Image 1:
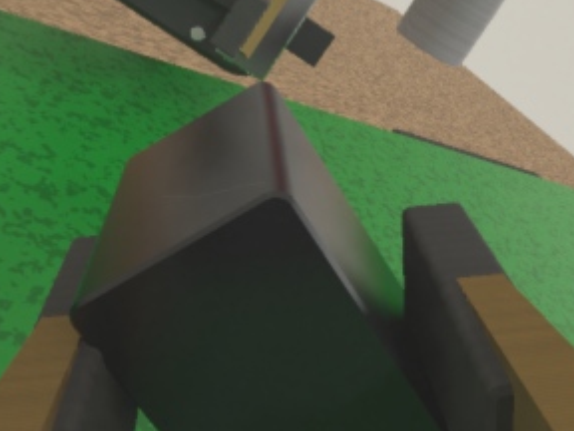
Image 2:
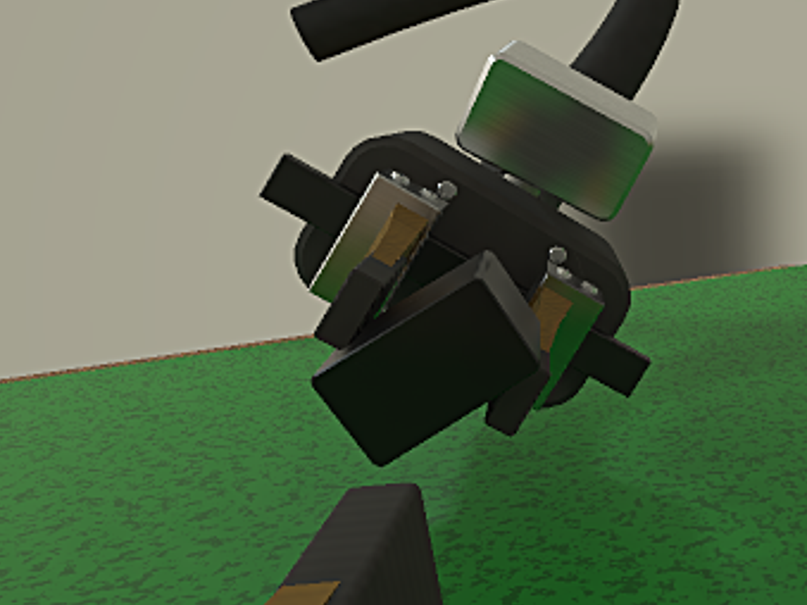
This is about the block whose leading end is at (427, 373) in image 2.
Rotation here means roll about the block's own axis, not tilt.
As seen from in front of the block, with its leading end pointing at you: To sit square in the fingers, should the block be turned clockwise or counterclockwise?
counterclockwise
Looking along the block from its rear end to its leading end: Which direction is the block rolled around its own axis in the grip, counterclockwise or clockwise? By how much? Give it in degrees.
counterclockwise, 26.7°
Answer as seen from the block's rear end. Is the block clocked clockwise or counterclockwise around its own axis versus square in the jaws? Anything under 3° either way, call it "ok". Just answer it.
counterclockwise
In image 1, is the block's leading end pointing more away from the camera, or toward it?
away
